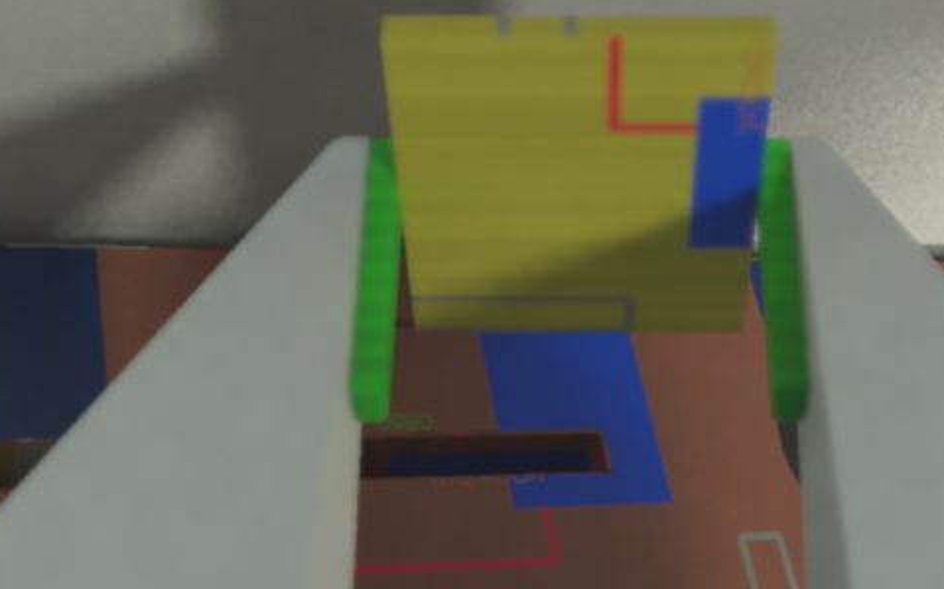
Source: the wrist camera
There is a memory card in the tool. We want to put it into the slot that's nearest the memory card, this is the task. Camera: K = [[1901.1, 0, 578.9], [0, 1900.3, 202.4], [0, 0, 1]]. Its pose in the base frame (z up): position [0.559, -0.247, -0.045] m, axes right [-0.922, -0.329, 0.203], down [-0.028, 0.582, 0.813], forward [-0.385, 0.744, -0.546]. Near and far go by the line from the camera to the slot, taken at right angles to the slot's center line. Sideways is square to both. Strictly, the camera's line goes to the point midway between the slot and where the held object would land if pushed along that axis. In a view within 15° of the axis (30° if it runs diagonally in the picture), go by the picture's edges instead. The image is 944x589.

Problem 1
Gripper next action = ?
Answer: Tilt the memory card's rear end 17° right and 8° away from the camera, pivoting on its leading end. Roll it 12° counterclockwise, as seen from its rear end. Move the memory card 2.3 mm left and 3.0 mm away from the camera. Then guide it straight in.
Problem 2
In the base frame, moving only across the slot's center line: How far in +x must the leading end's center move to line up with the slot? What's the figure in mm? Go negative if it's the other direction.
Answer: 0.0
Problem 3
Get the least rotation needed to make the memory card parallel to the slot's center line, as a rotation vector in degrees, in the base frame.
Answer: [-4, 0, -19]
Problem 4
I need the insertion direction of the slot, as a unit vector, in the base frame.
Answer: [0.00, 1.00, 0.00]
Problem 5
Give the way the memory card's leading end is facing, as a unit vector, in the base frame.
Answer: [-0.32, 0.94, 0.07]
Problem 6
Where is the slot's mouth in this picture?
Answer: (467, 454)
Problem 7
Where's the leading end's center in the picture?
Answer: (579, 323)
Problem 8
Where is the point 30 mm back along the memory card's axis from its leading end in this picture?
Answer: (579, 48)
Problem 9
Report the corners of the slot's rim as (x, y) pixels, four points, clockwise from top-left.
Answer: (317, 437), (600, 431), (609, 469), (323, 478)
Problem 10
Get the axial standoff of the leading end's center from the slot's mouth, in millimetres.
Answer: 26.9 mm
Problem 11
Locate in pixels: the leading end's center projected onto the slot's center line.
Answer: (568, 280)
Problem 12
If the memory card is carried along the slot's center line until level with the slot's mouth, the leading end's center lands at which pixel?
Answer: (474, 493)
